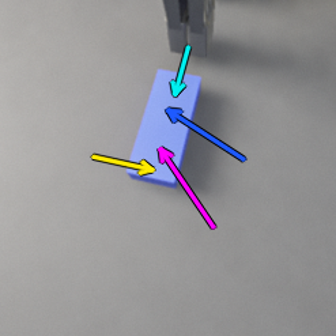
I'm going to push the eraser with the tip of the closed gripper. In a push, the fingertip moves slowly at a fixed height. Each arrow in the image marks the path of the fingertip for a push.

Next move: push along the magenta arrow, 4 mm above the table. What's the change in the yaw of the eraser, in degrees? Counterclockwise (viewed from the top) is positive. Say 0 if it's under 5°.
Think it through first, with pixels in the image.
The push goes from (213, 227) to (160, 149).
In the image, it goes mostly up.
The center of mass is at (166, 126).
The push's line passes left of the center of mass.
Pushing up, left of the center of mass, turns it clockwise.
Answer: -38
